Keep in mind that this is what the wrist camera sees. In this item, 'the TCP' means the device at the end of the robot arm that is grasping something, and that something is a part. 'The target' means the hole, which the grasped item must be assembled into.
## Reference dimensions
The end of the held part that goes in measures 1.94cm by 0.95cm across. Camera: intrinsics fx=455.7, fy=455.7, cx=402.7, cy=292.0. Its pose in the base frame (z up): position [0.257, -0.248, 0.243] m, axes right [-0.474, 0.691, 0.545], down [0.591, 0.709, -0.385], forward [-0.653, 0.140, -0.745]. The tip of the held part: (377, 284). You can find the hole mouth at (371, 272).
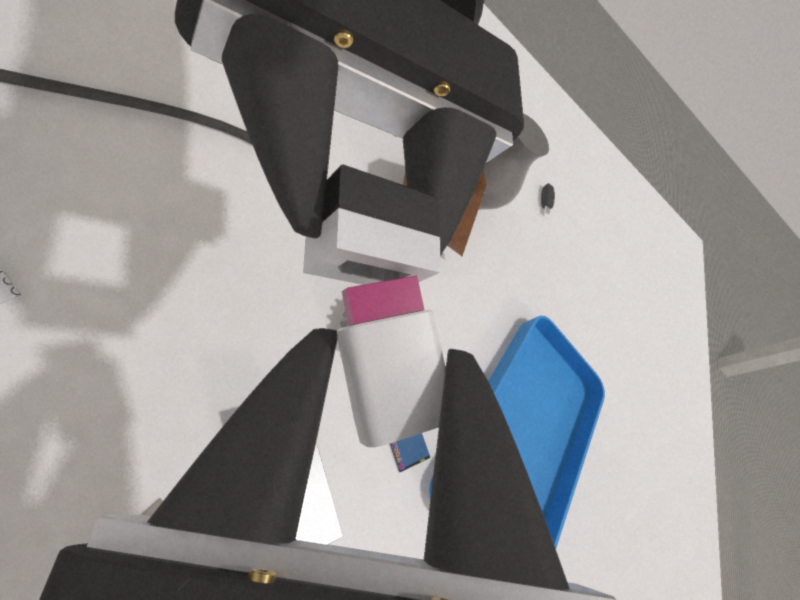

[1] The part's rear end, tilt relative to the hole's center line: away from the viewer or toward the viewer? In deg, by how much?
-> Away, 13°
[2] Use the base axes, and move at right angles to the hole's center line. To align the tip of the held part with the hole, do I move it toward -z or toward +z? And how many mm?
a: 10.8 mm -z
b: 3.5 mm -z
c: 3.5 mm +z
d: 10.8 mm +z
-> b
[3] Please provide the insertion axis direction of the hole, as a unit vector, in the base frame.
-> [-0.76, -0.64, 0.15]
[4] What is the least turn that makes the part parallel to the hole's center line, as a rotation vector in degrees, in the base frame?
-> [1, -5, -17]
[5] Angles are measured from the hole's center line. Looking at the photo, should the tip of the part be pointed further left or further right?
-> It should be pointed further right.
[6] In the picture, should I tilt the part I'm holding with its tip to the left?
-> No
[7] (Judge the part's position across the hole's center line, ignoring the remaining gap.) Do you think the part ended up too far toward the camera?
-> Yes
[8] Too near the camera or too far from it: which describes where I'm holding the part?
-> Too near the camera.
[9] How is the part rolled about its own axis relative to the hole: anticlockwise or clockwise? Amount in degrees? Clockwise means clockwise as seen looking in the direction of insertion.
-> Anticlockwise, 13°
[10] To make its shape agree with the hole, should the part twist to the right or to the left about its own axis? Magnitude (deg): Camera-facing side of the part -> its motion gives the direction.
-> Right, 13°
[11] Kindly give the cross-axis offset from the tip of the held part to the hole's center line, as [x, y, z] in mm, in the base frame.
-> [-0.5, -0.2, -3.5]
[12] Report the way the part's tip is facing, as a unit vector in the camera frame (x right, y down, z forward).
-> [-0.21, -0.98, 0.07]
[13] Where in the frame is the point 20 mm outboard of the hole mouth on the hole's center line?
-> (370, 345)
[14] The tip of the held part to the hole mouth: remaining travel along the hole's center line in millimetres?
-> 4.2 mm
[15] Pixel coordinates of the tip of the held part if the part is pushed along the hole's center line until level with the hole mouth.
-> (377, 268)
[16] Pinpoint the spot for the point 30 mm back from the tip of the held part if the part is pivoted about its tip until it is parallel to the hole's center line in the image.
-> (375, 400)
